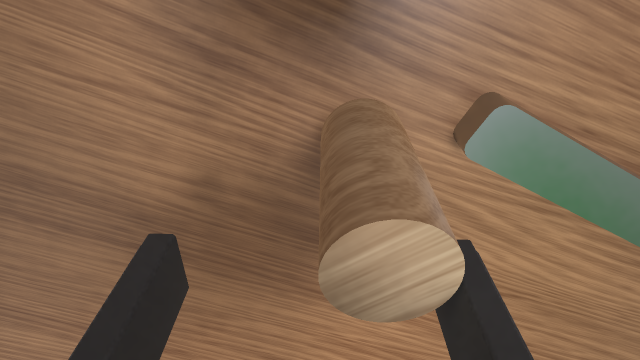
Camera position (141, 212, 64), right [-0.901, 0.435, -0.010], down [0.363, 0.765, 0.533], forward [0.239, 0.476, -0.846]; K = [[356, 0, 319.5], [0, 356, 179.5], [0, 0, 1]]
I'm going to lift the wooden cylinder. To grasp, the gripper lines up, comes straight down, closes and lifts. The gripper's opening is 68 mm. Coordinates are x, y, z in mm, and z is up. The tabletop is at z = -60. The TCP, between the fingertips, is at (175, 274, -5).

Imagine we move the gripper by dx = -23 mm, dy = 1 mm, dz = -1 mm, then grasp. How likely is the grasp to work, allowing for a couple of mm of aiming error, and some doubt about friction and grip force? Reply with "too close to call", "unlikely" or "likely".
likely
